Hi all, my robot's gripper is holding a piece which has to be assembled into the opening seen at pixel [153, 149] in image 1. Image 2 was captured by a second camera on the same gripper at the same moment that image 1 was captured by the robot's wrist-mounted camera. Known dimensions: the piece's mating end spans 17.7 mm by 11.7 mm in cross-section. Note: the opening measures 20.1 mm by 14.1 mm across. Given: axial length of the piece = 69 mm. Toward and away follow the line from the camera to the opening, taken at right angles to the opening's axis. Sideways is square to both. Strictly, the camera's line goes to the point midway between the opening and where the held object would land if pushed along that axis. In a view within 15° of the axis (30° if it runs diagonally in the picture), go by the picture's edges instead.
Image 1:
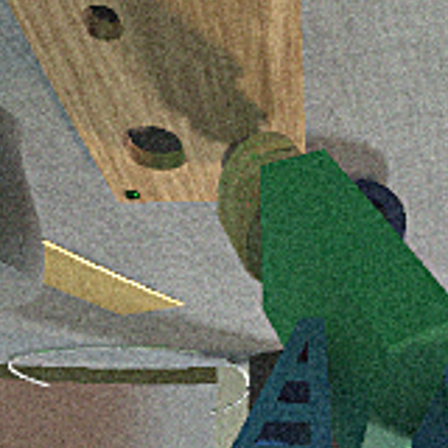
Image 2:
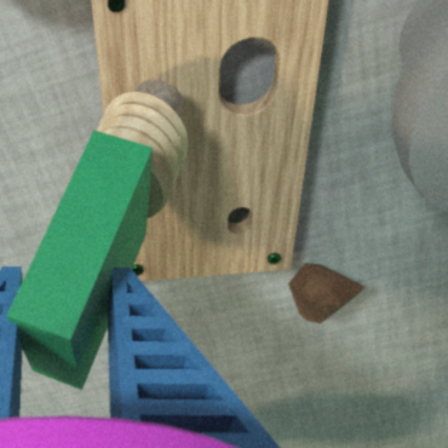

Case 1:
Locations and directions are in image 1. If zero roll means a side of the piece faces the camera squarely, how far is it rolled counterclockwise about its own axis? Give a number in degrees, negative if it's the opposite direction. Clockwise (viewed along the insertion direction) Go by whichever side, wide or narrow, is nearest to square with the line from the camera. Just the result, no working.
-25
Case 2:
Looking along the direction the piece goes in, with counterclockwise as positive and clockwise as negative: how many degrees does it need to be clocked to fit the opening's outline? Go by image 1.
8°
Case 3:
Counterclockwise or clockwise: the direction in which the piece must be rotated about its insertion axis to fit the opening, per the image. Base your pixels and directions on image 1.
counterclockwise
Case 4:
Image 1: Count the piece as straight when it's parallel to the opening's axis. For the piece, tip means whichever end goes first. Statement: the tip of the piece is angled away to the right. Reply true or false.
false
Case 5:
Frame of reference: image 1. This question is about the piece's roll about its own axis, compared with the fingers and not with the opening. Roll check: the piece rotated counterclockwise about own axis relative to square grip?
Yes
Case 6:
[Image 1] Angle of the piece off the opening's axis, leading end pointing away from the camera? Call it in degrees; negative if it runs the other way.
26
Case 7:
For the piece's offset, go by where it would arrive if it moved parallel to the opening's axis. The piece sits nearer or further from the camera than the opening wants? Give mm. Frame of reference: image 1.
Nearer, 4.9 mm.
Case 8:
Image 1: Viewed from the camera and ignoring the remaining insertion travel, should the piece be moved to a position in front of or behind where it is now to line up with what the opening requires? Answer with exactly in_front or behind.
behind
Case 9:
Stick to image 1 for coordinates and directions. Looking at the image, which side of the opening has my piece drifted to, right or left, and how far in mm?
Right, 21.7 mm
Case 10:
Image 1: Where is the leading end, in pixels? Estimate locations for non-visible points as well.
[244, 167]
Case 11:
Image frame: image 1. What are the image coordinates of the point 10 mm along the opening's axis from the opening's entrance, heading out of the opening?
[149, 186]
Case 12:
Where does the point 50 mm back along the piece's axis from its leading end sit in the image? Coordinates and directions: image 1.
[349, 323]
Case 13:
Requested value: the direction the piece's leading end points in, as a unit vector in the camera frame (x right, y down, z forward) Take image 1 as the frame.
[-0.34, -0.49, 0.80]
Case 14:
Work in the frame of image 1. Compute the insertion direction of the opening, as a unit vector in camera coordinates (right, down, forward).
[0.03, -0.82, 0.57]
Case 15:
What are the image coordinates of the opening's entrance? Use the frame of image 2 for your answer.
[249, 78]
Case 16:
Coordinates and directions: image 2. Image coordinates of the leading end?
[159, 103]
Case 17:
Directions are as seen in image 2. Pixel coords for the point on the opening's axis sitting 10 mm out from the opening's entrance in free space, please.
[256, 98]
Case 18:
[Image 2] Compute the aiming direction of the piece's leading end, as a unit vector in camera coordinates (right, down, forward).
[0.39, -0.87, 0.31]
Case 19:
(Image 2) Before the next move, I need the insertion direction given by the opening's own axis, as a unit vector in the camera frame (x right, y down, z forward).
[0.02, -0.71, 0.71]
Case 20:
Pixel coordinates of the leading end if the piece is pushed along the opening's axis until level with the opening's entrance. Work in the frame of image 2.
[157, 91]
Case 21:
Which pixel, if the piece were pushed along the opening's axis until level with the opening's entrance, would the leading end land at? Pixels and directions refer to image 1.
[245, 145]
